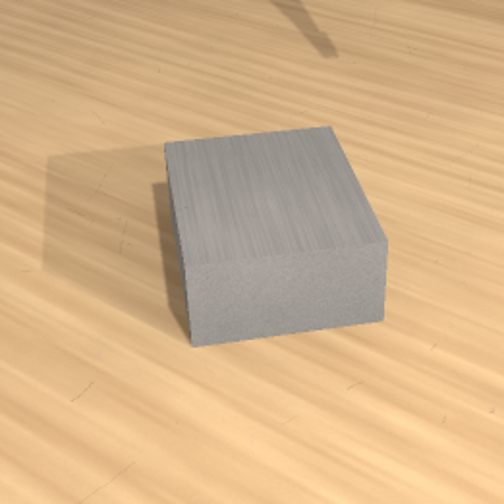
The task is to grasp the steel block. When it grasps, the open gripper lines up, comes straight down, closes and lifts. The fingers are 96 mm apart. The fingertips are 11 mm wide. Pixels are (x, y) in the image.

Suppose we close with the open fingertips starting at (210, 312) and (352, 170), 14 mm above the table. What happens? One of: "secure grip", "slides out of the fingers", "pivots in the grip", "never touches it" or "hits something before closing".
hits something before closing
